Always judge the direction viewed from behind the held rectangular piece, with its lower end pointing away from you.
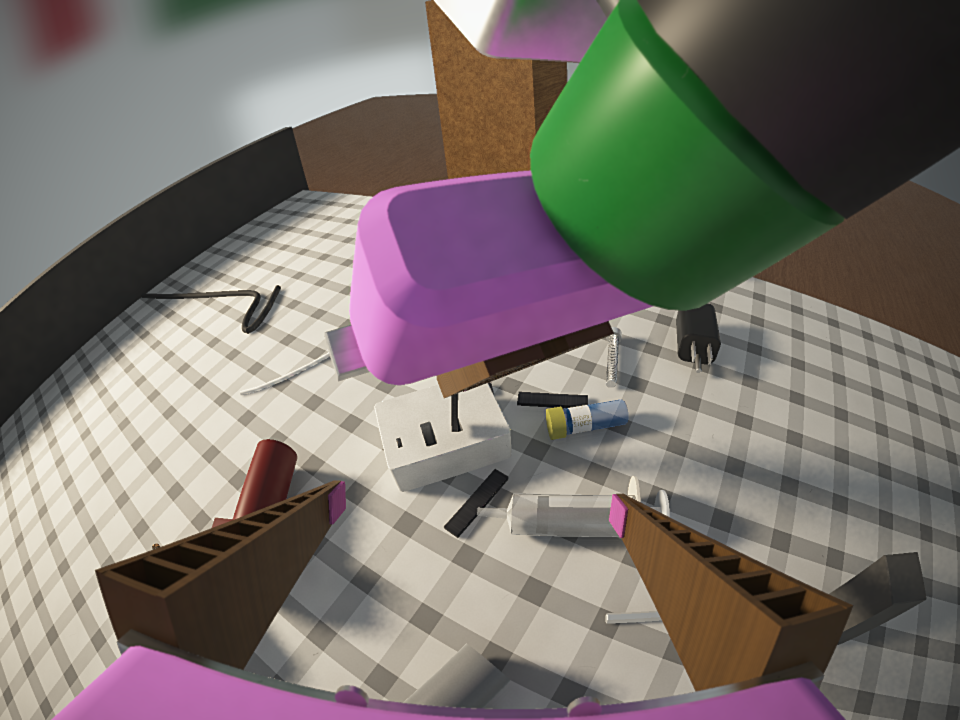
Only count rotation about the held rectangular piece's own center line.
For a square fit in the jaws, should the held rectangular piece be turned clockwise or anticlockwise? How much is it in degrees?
23.4° anticlockwise
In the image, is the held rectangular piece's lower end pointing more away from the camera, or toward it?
away
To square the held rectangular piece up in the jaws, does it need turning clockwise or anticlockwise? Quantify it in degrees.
23.4° anticlockwise
